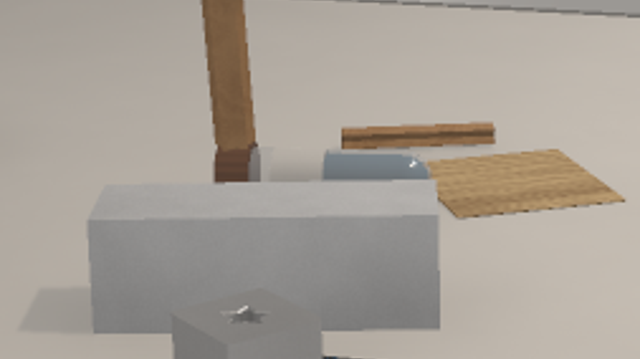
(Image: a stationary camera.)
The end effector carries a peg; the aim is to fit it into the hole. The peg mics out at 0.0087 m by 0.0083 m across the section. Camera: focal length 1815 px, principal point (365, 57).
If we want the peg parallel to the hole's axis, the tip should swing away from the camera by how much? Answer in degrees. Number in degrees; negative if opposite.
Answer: -2
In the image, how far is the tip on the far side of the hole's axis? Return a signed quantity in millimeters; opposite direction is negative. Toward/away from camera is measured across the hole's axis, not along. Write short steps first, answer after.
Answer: Tip at (235, 145), hole at (245, 315)
Gap along the axis ≈ 38.3 mm
Pushed straight in, it lands at (241, 316)
Its miss has a component of 0.7 px nearer to the camera
Scale that way ≈ 1.67 px/mm
Offset = 0.7 / 1.67 = 0.4 mm
Answer: -0.4
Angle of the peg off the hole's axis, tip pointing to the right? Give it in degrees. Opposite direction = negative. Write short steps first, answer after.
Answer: Tip at (235, 145)
20 mm back along its center line: (227, 54)
If it were straight, that would be at (232, 53)
The difference has a component of 4.9 px to the left
At about 4.8 px/mm, that's 4.9 / 4.8 = 1.0 mm
Its upper end leans asin(1.0 / 20) = 3° that way, so its tip points to the right
Answer: +3
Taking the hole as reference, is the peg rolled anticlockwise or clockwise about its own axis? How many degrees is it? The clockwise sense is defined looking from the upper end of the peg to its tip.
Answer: Hard to tell from this view: probably between 20° clockwise and 9° anticlockwise. I'd look again from closer, or from another side.
